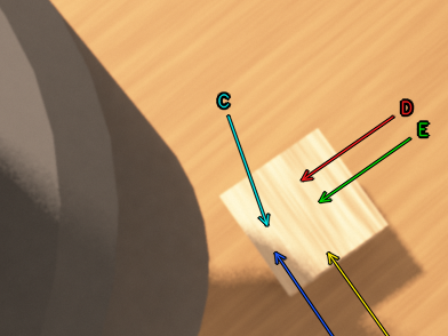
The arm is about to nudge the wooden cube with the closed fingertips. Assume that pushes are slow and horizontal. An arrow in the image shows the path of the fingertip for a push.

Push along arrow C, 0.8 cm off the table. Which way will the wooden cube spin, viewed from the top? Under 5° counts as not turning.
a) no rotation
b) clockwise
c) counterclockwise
c
